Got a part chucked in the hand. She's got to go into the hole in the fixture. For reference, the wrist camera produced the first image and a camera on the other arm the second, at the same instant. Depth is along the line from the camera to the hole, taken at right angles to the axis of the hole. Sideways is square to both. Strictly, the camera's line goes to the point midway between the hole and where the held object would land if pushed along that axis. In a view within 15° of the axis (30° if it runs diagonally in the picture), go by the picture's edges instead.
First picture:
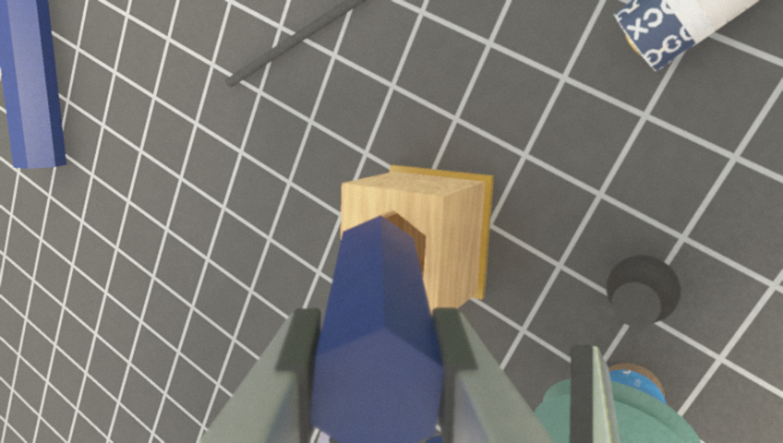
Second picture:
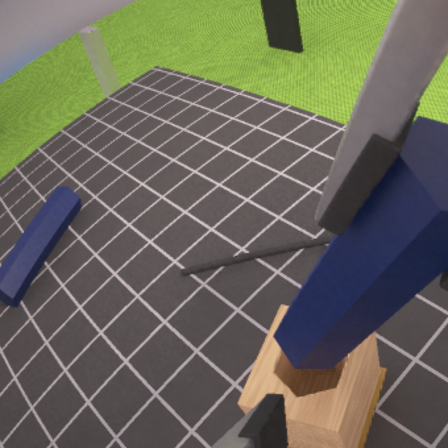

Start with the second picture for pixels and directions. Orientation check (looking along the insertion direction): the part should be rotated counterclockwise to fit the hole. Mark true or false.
True
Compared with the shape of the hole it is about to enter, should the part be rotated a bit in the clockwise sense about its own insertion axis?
No
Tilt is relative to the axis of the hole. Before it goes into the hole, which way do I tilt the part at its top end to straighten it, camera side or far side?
Far side
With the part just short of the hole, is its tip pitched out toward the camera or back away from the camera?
Back away from the camera
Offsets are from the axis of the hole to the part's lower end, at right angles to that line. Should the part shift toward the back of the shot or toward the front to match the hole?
Toward the front
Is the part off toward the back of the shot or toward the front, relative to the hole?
Toward the back
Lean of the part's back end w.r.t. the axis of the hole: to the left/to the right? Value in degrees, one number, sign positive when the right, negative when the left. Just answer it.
+22.6
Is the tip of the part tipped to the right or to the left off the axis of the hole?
Left
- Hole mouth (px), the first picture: (391, 251)
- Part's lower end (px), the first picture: (376, 254)
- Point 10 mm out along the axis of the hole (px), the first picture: (379, 256)
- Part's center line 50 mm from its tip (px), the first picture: (376, 301)
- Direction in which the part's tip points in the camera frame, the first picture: [-0.02, -0.22, 0.97]
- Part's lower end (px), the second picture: (310, 336)
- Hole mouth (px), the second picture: (310, 361)
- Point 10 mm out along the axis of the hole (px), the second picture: (305, 350)
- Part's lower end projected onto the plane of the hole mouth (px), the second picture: (317, 357)
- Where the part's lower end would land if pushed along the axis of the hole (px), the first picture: (396, 245)
